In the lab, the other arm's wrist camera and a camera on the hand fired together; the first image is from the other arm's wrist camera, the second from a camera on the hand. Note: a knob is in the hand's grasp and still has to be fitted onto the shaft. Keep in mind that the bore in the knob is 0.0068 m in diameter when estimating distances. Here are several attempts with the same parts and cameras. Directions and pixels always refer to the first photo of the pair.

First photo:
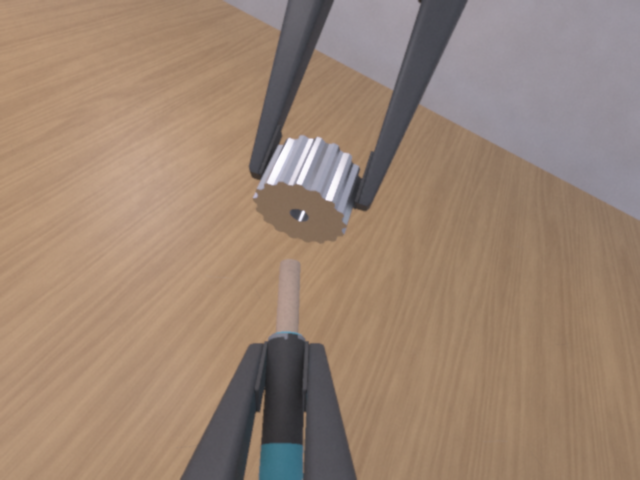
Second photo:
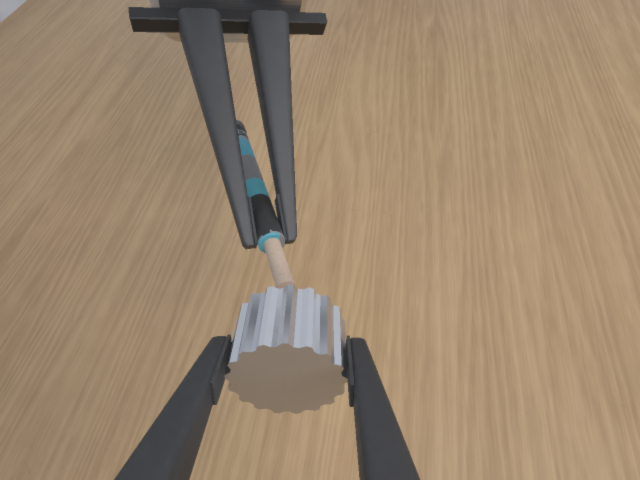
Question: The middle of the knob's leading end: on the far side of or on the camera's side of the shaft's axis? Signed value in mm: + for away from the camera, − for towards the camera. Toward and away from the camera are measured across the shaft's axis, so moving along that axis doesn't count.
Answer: -2.8
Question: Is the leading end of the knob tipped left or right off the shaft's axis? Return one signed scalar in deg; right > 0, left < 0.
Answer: -17
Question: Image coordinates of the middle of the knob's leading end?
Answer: (299, 215)
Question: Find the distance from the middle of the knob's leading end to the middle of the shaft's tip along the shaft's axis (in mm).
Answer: 17.1 mm

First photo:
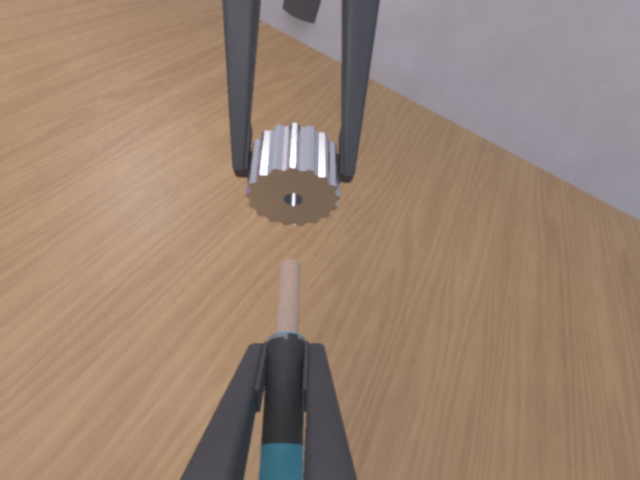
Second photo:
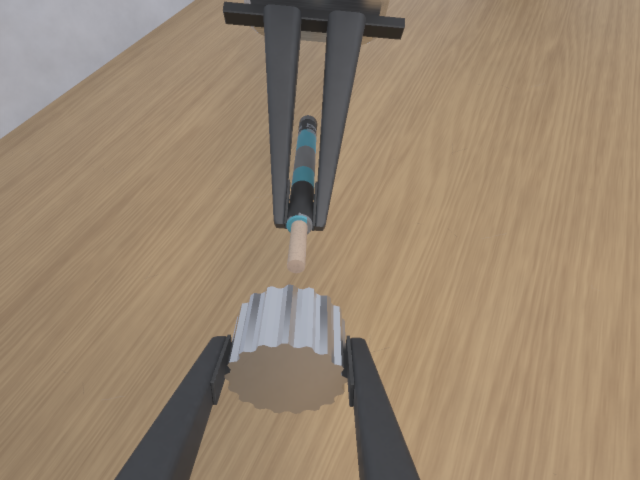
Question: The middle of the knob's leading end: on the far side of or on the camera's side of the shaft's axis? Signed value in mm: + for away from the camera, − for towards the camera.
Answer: 0.0
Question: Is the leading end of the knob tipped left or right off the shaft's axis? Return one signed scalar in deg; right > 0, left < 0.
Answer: 0
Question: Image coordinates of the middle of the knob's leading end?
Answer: (293, 199)
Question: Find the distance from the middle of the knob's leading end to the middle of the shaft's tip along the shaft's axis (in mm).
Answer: 25.8 mm

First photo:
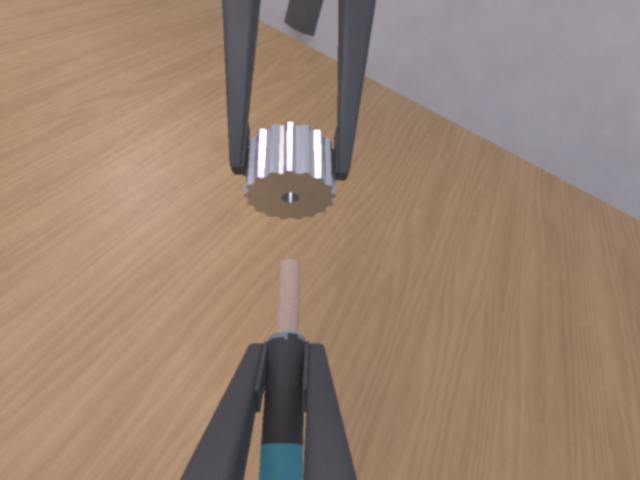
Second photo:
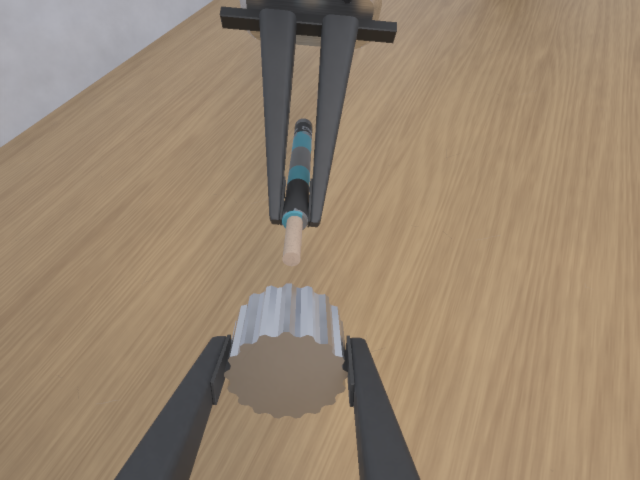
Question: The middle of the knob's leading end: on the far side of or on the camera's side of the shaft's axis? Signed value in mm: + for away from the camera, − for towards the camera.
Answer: 3.0
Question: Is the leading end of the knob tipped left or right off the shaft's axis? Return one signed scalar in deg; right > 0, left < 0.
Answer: 2
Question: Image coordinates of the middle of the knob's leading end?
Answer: (290, 197)
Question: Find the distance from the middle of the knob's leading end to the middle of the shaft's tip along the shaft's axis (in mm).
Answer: 28.9 mm

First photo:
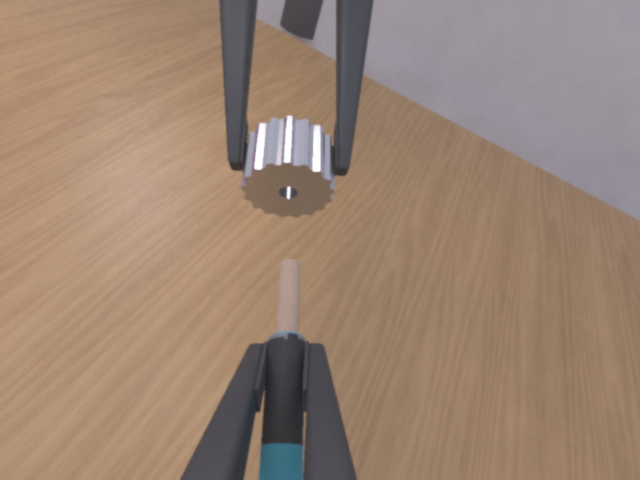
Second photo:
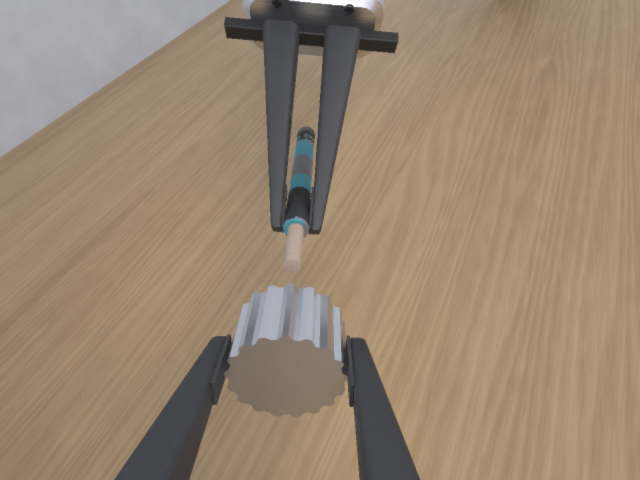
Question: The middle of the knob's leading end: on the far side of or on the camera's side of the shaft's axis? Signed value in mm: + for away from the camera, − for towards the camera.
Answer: -0.2
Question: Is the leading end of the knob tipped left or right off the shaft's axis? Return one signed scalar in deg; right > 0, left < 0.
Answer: 0
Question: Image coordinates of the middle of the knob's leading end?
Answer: (288, 192)
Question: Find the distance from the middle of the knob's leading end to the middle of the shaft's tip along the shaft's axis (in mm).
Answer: 28.6 mm
